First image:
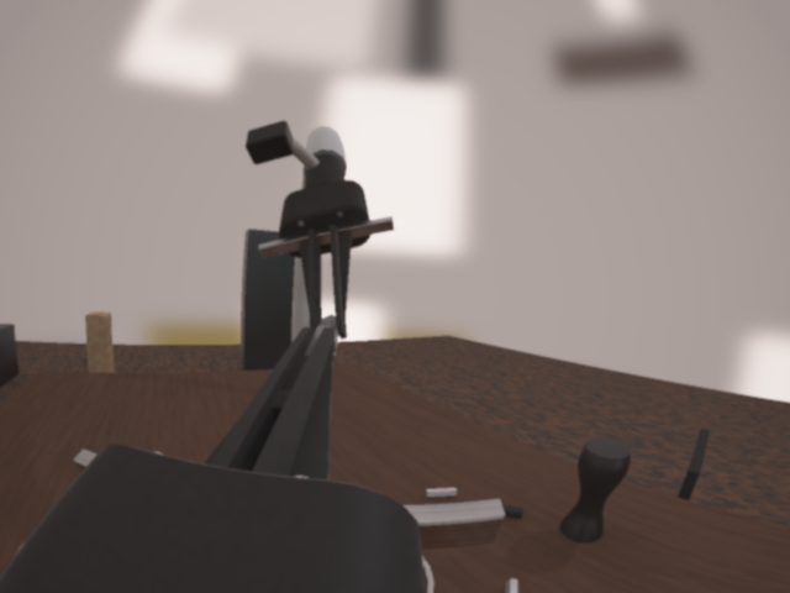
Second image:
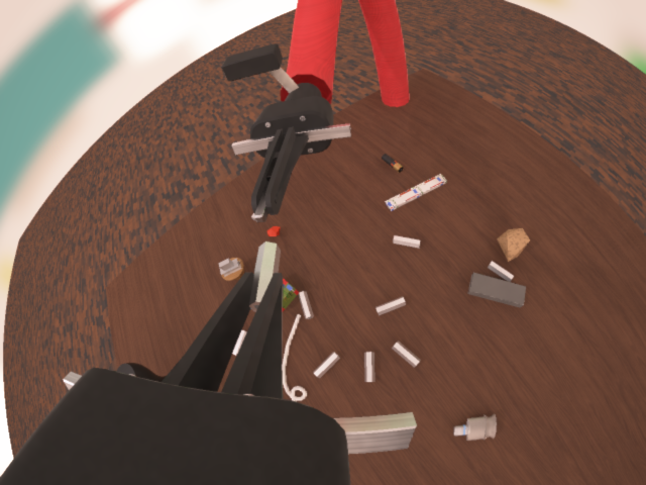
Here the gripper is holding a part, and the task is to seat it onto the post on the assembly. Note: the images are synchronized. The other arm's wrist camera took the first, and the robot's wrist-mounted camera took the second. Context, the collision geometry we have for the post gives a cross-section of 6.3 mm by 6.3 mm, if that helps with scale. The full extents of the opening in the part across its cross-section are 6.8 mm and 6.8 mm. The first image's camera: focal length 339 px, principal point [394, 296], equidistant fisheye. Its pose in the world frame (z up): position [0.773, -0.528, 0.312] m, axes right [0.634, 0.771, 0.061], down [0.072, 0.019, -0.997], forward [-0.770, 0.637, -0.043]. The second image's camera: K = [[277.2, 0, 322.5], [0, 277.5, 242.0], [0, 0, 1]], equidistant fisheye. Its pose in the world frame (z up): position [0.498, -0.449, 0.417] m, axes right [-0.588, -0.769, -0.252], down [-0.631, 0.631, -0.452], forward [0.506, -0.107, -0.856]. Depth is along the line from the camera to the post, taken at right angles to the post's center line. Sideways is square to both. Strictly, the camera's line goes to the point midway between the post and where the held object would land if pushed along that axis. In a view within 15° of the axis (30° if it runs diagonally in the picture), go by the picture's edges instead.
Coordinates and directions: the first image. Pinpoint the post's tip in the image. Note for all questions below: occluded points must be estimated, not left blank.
[324, 330]
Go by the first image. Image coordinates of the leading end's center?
[324, 351]
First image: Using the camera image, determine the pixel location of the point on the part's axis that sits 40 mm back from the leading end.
[330, 325]
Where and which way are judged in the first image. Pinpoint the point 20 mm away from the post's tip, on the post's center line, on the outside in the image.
[331, 316]
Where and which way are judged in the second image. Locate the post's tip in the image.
[259, 220]
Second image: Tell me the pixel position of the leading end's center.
[269, 248]
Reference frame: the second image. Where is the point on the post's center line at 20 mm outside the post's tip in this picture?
[252, 243]
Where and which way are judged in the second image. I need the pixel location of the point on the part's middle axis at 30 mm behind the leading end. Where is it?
[264, 287]
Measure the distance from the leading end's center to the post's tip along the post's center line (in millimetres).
9.5 mm
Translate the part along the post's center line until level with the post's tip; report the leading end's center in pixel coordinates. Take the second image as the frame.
[272, 237]
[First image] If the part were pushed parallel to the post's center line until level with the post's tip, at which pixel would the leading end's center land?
[321, 359]
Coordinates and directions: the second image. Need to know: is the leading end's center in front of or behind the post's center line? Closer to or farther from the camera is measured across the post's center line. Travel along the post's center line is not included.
behind
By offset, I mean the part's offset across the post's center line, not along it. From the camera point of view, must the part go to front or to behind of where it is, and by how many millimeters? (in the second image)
To front, 13.0 mm
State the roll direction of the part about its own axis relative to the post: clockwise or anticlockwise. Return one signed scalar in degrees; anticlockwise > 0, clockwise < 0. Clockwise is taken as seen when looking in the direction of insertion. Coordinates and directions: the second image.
3
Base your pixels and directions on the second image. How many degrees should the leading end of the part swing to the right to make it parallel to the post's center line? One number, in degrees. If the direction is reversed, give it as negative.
4
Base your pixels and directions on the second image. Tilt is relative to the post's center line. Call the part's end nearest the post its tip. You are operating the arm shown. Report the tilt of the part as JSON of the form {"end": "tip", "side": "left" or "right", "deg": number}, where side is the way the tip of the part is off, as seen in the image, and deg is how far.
{"end": "tip", "side": "left", "deg": 4}
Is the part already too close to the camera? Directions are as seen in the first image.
No
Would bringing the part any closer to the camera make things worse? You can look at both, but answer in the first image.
No
